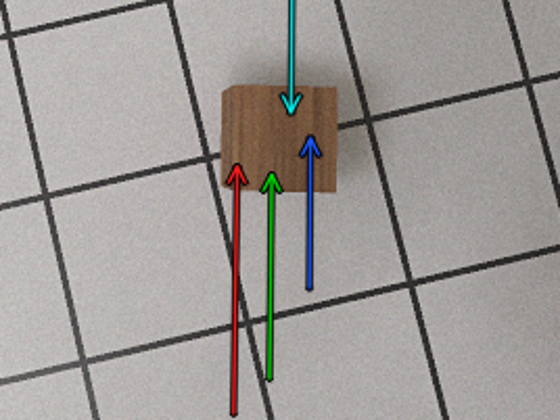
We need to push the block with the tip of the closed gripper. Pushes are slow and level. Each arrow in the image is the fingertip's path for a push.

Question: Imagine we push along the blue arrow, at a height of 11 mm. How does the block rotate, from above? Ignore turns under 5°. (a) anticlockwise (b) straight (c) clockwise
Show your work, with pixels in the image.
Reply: The push goes from (309, 288) to (310, 138).
In the image, it goes mostly up.
The center of mass is at (275, 139).
The push's line passes right of the center of mass.
Pushing up, right of the center of mass, turns it counterclockwise.
Answer: a
